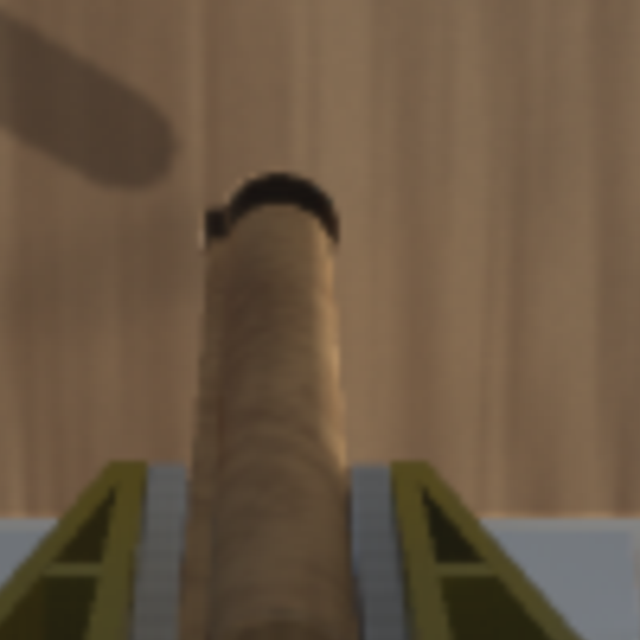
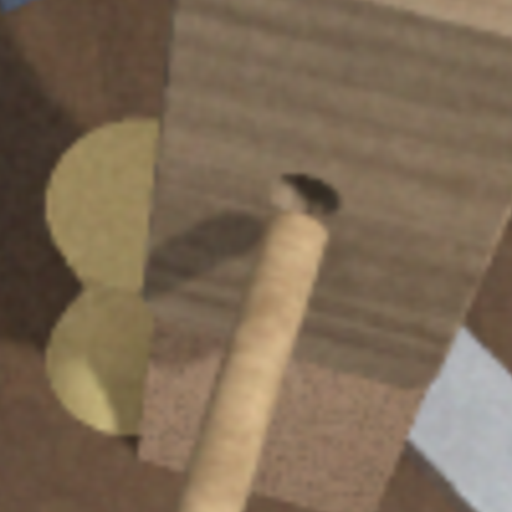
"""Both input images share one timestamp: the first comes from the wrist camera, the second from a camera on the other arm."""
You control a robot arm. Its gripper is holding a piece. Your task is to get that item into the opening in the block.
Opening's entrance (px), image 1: (277, 229)
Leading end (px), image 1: (278, 252)
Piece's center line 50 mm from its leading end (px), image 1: (280, 511)
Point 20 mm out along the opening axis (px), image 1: (278, 312)
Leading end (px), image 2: (297, 227)
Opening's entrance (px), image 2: (304, 196)
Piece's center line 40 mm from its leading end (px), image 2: (214, 488)
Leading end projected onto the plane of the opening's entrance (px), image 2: (306, 196)
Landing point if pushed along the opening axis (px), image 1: (278, 233)
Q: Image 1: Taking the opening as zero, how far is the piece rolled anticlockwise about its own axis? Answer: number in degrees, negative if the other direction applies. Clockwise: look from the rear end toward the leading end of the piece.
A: 0
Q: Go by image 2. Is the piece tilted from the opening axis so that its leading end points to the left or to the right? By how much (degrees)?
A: 0°
